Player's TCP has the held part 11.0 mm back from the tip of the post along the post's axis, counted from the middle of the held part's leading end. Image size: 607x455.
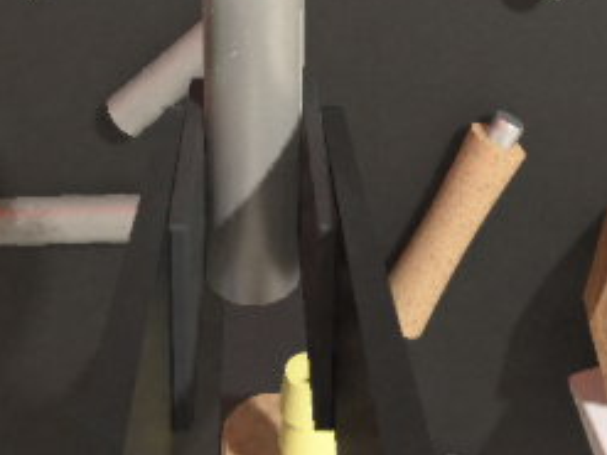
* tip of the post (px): [309, 370]
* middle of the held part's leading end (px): [253, 274]
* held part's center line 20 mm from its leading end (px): [253, 135]
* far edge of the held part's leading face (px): [254, 244]
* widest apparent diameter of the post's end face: 49 px
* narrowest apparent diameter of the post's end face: 37 px
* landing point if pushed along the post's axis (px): [253, 345]
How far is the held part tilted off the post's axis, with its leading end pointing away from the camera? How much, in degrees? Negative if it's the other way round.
0
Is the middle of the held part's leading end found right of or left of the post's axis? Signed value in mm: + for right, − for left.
-7.5
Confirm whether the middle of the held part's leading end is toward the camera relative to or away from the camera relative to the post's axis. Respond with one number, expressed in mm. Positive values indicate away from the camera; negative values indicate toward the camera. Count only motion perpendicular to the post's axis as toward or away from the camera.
4.1
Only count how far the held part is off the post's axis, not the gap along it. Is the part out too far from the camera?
Yes
